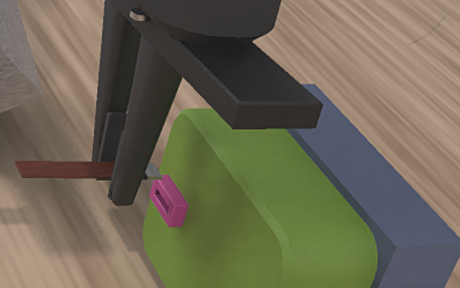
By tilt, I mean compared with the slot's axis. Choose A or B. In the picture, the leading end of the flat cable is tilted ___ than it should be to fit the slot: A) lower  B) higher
A
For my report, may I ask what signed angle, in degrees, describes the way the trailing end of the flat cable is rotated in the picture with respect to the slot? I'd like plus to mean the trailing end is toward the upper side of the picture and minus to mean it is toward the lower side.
+2°
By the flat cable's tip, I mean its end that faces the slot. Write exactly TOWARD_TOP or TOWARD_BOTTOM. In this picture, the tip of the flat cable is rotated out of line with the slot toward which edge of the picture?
TOWARD_BOTTOM
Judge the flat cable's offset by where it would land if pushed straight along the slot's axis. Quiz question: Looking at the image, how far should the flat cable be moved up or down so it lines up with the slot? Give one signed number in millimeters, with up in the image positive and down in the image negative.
-8.0 mm
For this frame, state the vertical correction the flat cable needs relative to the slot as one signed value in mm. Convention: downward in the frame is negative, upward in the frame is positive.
-8.0 mm
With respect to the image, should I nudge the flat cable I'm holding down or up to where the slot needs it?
down
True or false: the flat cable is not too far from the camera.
True
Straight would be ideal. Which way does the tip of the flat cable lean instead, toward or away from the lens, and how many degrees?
Toward the lens, 2°
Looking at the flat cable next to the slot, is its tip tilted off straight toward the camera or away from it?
Its tip is tilted off toward the camera.
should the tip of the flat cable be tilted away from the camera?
yes
